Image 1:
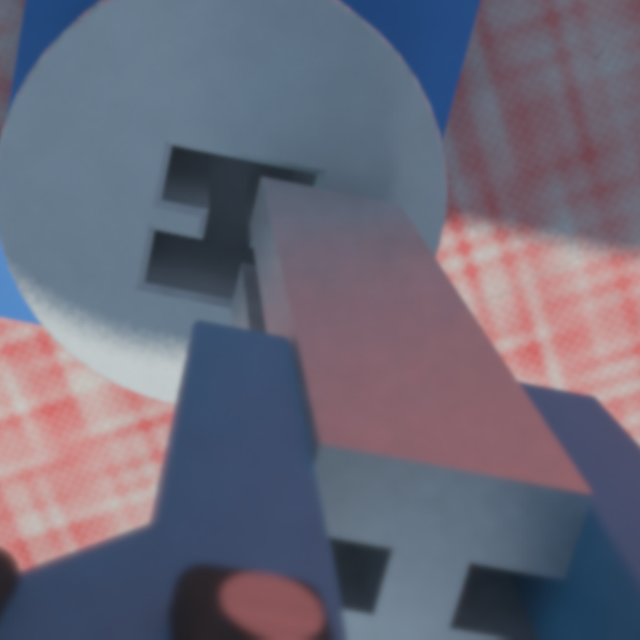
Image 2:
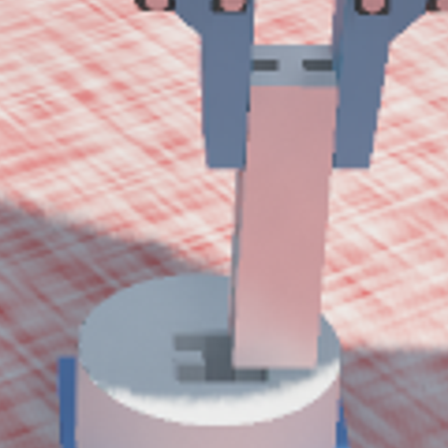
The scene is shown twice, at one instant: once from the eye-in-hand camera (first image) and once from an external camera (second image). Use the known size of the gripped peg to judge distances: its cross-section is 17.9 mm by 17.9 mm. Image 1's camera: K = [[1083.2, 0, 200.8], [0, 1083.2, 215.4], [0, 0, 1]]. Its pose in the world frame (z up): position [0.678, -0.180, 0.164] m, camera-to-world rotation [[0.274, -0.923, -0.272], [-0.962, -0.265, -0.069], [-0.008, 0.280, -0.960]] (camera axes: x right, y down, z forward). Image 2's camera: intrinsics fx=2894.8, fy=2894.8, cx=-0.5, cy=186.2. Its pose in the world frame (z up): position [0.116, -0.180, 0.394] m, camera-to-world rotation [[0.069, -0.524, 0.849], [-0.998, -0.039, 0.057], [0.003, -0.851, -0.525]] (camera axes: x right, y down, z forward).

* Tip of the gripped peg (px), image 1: [314, 257]
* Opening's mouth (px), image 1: [229, 231]
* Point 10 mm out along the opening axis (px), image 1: [230, 255]
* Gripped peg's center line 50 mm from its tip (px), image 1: [375, 445]
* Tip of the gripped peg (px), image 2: [270, 345]
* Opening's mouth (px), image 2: [219, 354]
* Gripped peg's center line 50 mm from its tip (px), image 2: [284, 147]
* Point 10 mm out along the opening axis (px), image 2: [221, 316]
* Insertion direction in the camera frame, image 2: [0.00, 0.85, 0.53]
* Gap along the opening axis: 2.8 mm
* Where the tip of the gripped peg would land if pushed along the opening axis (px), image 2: [270, 355]
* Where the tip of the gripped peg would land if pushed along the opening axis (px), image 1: [312, 250]
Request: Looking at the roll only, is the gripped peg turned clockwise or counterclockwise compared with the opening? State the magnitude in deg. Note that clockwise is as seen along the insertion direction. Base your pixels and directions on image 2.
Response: 0 degrees
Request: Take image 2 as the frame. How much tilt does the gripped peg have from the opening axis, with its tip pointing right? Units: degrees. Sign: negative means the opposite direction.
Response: 0
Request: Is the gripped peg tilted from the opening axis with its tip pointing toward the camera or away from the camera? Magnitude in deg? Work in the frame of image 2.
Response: 0 degrees
